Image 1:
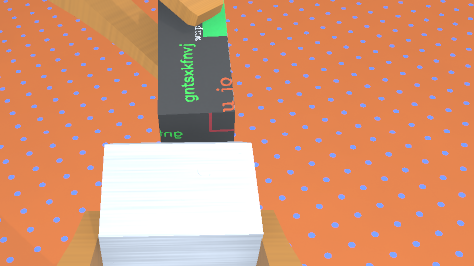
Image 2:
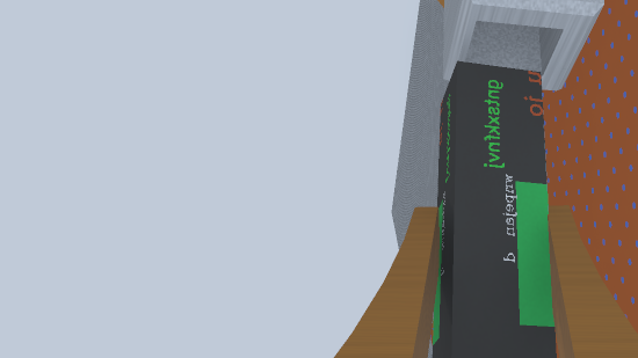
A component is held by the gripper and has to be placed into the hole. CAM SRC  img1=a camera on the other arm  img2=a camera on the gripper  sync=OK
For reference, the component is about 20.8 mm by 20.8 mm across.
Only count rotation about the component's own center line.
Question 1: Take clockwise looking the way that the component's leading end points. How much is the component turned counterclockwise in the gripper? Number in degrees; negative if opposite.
-15
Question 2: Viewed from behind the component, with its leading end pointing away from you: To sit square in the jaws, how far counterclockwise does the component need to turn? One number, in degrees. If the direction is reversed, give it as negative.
15
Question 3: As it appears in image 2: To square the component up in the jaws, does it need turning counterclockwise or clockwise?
counterclockwise
